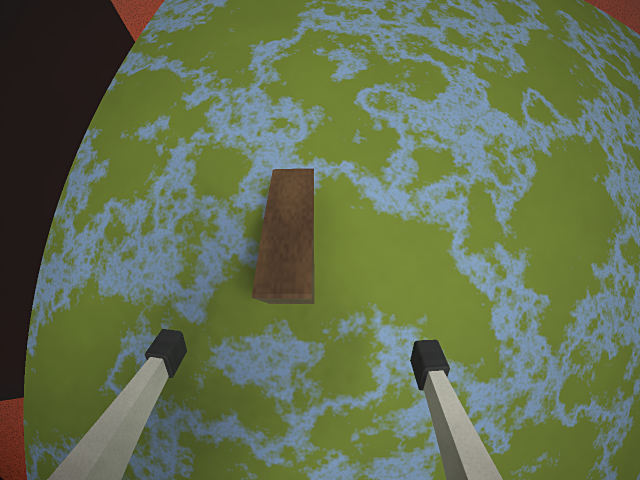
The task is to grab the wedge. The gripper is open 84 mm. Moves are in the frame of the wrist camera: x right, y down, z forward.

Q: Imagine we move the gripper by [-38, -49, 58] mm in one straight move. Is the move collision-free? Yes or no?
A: Yes

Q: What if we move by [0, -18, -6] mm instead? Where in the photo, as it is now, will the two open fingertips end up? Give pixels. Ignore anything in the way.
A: [176, 297] and [419, 305]

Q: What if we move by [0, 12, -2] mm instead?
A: [186, 373] and [410, 383]

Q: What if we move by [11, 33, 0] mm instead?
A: [220, 419] and [432, 423]

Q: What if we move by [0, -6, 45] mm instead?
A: [219, 305] and [387, 310]

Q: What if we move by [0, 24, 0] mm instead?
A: [191, 397] and [407, 407]

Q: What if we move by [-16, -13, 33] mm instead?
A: [179, 292] and [357, 300]

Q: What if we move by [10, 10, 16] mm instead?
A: [224, 355] and [423, 359]
